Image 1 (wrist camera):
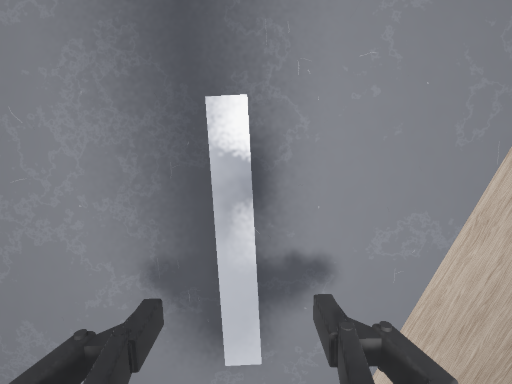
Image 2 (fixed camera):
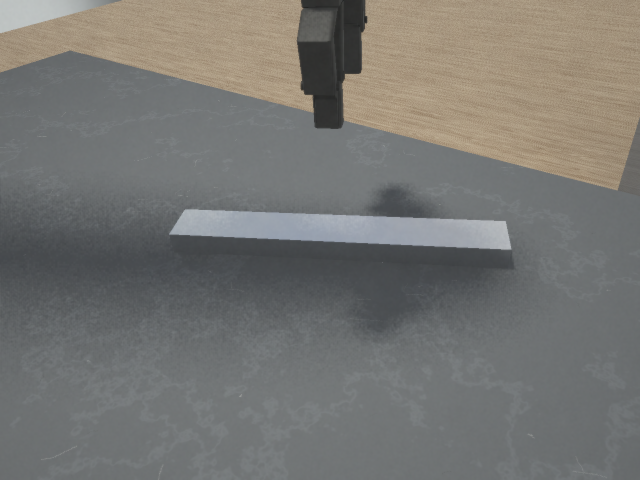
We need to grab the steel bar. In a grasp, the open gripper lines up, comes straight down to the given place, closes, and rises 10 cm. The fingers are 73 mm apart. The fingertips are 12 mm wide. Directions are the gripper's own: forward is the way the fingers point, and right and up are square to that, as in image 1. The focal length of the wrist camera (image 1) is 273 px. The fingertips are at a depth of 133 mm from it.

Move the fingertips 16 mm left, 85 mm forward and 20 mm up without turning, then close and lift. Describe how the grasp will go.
The fingers miss it, and close on air.

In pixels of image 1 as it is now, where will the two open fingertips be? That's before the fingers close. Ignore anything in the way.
[176, 226] and [269, 224]
